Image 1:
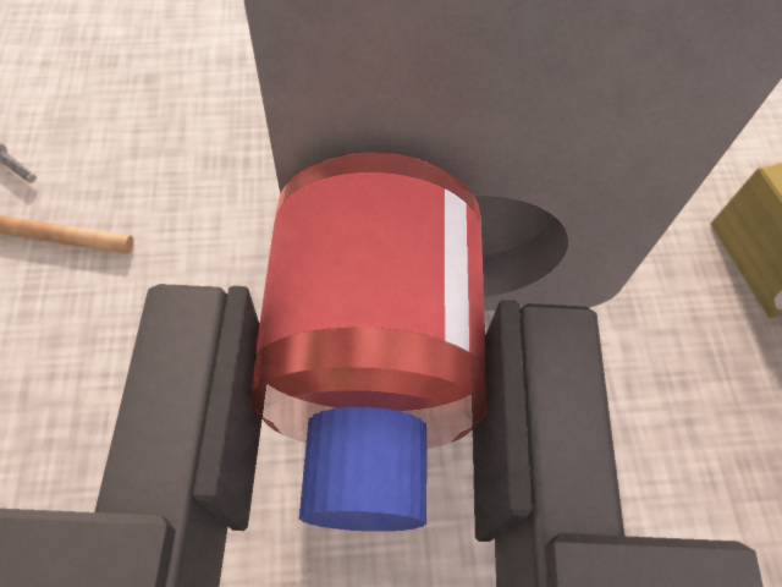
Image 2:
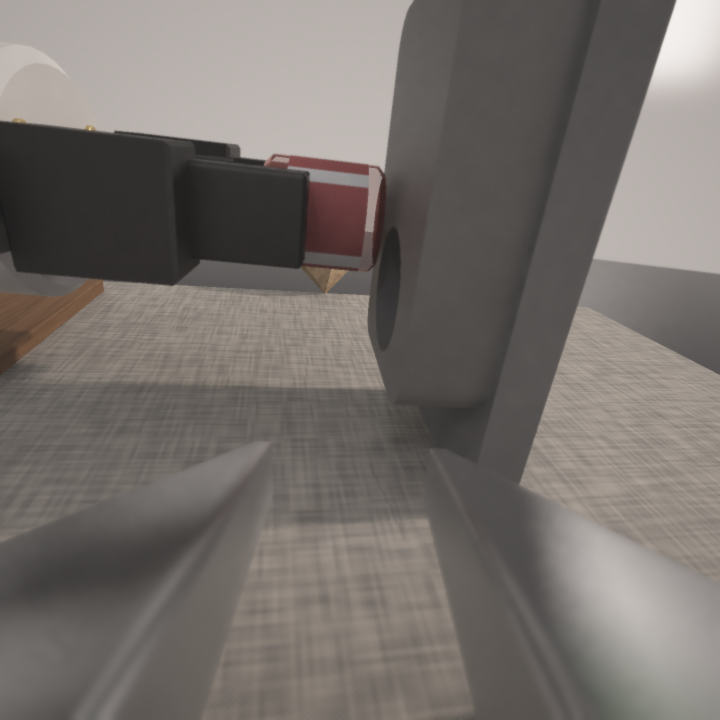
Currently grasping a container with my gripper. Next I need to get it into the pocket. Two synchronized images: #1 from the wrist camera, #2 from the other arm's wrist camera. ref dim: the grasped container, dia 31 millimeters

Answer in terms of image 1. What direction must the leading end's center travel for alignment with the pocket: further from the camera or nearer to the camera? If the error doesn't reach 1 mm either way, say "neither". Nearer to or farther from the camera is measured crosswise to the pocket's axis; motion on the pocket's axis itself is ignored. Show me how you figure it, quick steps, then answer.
Image 1: leading end at (379, 209), pocket at (467, 254)
Image 2: leading end at (378, 221), pocket at (386, 290)
Let g be the gap along the axis, d the offset away from image 1's camera, and s the offset to the right in image 1
s ≈ -14.3 mm
In image 1 it looks -8.0 mm out along the axis: 0.86 g + 0.51 d + 0.04 s = -8.0
In image 2 it looks -20.5 mm across the axis (down is positive): 0.99 d + 0.16 s = -20.5
Solving: g = 2.3 mm, d = -18.4 mm
Final answer: further

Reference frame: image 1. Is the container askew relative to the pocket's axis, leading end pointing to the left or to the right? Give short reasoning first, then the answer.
Leading end at (379, 209)
30 mm back along its center line: (369, 395)
If it were straight, that would be at (378, 395)
The difference has a component of 9.1 px to the left
At about 7.48 px/mm, that's 9.1 / 7.48 = 1.2 mm
Its back end leans asin(1.2 / 30) = 2° that way, so its leading end points to the right
Final answer: right

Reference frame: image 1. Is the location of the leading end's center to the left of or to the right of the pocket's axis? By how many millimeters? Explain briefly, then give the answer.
Leading end at (379, 209), pocket at (467, 254)
Gap along the axis ≈ 2.3 mm
Pushed straight in, it lands at (379, 197)
Its miss has a component of 85.3 px to the left
Scale that way ≈ 5.95 px/mm
Offset = 85.3 / 5.95 = 14.3 mm
Final answer: 14.3 mm left
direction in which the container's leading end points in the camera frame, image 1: [0.04, -0.88, 0.47]
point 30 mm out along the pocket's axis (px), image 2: (281, 282)
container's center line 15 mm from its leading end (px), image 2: (329, 216)
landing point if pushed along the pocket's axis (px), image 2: (385, 222)

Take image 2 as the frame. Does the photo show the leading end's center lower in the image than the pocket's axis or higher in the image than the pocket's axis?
higher

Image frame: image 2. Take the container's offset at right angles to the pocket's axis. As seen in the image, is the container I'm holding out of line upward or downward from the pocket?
upward
